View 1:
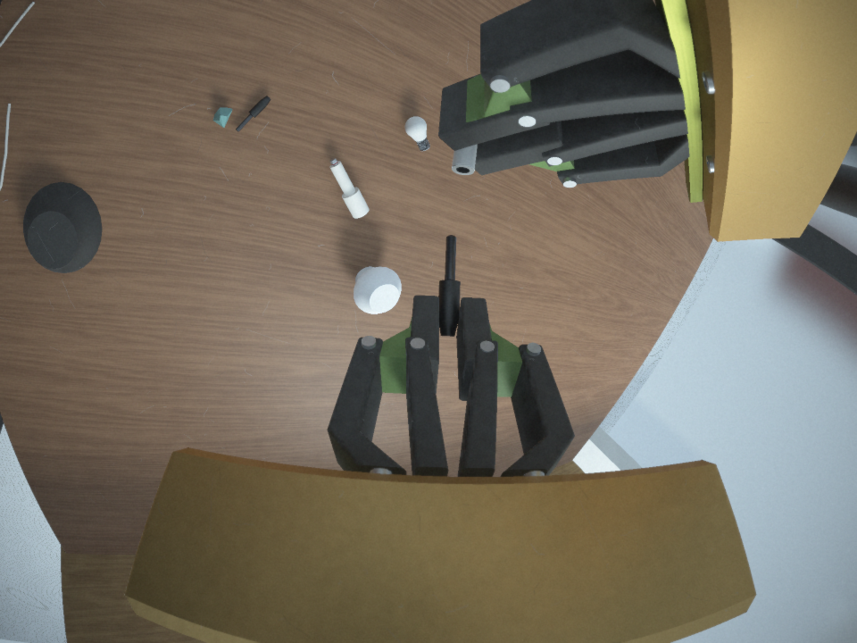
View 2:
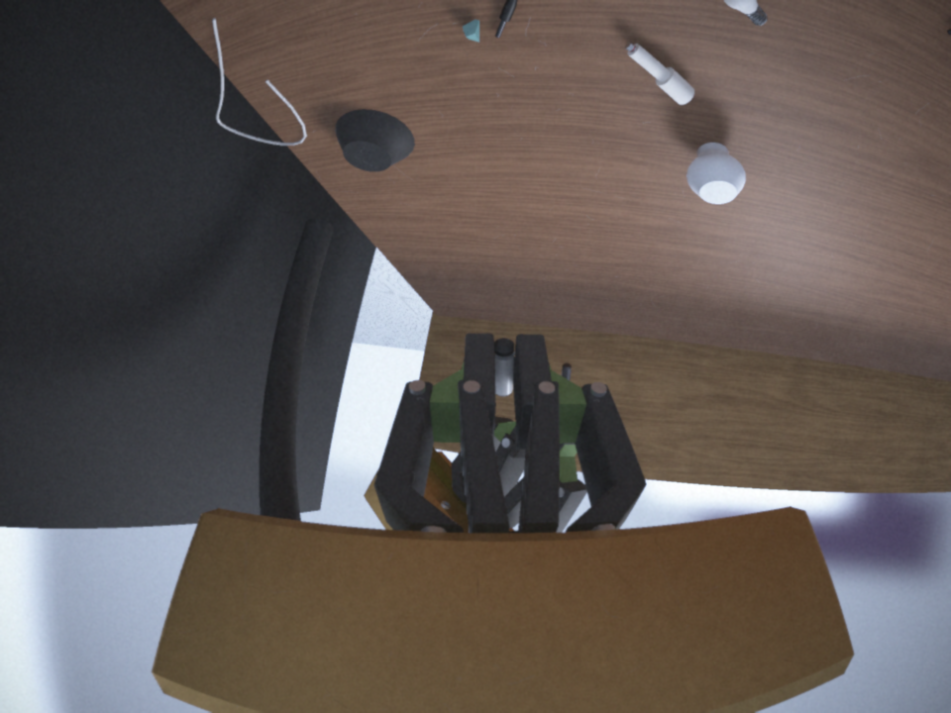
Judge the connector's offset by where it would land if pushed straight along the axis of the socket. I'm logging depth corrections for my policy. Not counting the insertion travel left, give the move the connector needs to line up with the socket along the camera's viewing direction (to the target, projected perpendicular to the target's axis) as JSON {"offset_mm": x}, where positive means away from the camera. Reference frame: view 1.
{"offset_mm": -34.9}
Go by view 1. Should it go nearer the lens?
Yes
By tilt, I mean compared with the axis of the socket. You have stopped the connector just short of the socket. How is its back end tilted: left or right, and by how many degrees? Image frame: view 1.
Right, 5.5°
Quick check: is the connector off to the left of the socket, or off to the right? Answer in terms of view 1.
It's off to the left.
